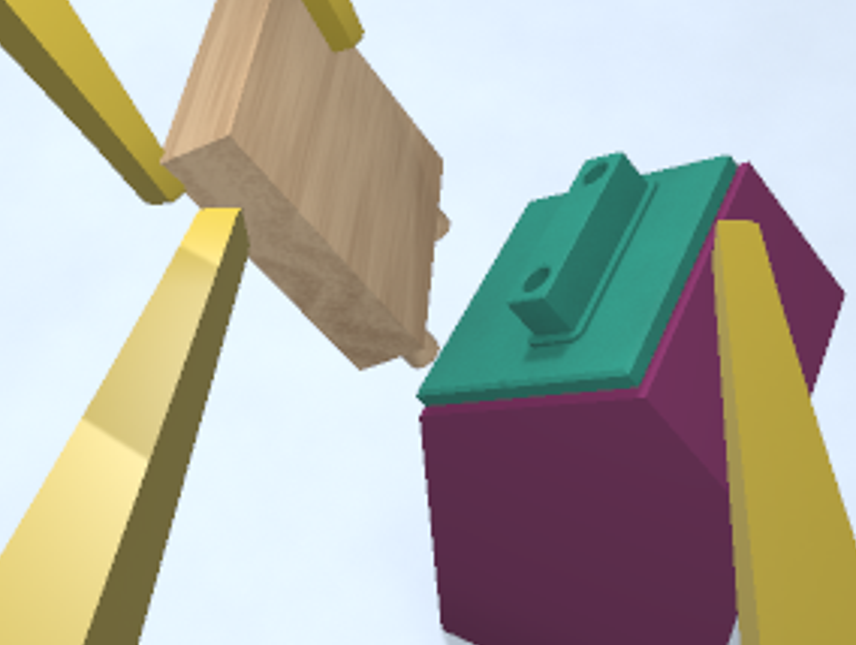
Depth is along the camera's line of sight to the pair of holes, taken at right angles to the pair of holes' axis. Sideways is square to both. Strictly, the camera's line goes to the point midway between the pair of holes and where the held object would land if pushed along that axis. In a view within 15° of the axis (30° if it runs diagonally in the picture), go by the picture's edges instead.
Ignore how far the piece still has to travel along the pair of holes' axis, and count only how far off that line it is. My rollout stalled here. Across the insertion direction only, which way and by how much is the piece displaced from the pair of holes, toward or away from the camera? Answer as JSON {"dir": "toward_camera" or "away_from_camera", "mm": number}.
{"dir": "toward_camera", "mm": 17.5}
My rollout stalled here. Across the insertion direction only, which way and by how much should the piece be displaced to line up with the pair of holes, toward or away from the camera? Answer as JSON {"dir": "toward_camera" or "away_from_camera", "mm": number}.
{"dir": "away_from_camera", "mm": 17.5}
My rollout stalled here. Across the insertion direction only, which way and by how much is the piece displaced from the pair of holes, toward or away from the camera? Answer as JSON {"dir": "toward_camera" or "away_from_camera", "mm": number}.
{"dir": "toward_camera", "mm": 17.5}
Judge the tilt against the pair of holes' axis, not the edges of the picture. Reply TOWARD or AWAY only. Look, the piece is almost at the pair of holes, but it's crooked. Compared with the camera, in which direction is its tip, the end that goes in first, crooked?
AWAY
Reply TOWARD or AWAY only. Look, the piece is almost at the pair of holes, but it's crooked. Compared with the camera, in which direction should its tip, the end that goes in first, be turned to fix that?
TOWARD
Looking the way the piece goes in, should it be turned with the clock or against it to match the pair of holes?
With it
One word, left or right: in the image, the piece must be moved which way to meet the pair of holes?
right
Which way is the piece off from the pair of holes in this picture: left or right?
left
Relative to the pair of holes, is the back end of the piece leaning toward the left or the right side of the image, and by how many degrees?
Toward the right side, 2.4 degrees
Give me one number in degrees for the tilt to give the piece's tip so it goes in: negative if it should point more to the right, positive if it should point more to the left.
-2.4°
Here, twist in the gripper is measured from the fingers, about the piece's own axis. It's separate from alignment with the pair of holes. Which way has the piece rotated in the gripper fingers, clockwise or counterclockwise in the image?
Counterclockwise
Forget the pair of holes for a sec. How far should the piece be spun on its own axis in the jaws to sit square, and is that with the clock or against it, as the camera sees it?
24.9 degrees with the clock
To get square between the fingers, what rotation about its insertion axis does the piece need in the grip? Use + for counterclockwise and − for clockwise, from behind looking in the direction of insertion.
-24.9°
